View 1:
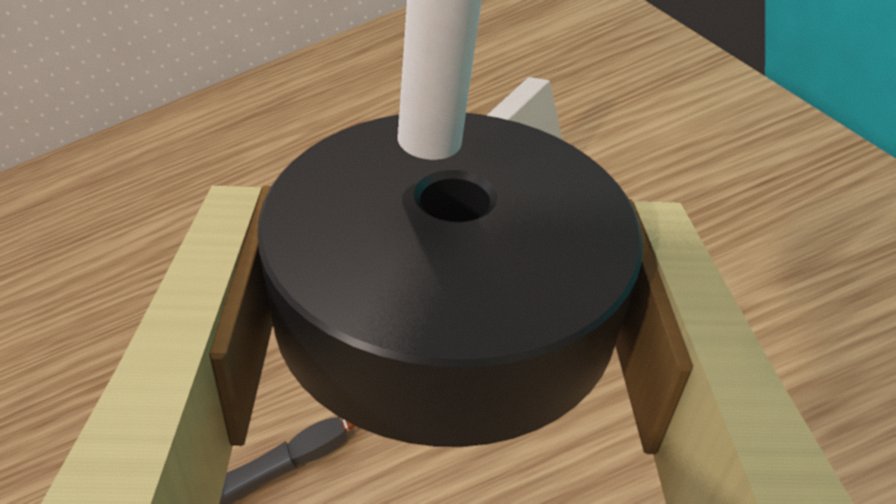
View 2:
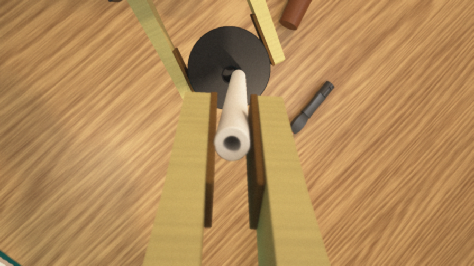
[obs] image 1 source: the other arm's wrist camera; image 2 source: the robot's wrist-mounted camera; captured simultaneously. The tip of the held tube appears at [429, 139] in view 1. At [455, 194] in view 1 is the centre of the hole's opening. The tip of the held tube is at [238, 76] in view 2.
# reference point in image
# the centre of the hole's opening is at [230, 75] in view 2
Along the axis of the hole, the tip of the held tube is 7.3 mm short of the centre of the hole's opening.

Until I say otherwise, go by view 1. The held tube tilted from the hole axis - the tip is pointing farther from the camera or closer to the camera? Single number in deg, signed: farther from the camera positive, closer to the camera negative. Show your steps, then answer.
If it were straight, the held tube would be seen about 56° from end-on
It's seen about 54° from end-on
Its back end leans 56 - 54 = 2° closer to the camera, so its tip points farther from the camera
So: 2
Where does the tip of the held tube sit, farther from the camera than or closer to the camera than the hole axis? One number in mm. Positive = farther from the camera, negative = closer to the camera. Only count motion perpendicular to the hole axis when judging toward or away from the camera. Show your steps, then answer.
Tip at [429, 139], hole at [455, 194]
Gap along the axis ≈ 7.3 mm
Pushed straight in, it lands at [428, 185]
Its miss has a component of 7.9 px farther from the camera
Scale that way ≈ 4.67 px/mm
Offset = 7.9 / 4.67 = 1.7 mm
So: 1.7
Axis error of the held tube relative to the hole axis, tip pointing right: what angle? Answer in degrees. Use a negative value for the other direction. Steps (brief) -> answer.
Tip at [429, 139]
10 mm back along its center line: [437, 69]
If it were straight, that would be at [432, 68]
The difference has a component of 5.0 px right
At about 8.54 px/mm, that's 5.0 / 8.54 = 0.6 mm
Its back end leans asin(0.6 / 10) = 3° that way, so its tip points left
So: -3
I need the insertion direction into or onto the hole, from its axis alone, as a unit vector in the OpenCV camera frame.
[-0.04, 0.73, 0.68]
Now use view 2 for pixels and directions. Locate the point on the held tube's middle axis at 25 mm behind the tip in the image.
[237, 82]
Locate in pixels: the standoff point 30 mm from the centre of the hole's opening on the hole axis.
[232, 81]
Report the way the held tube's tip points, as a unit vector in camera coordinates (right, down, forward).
[0.02, -0.25, 0.97]
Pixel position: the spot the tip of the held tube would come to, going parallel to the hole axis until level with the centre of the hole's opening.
[237, 75]
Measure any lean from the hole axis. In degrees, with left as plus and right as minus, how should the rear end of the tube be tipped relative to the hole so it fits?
-4°
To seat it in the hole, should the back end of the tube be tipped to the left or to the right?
right
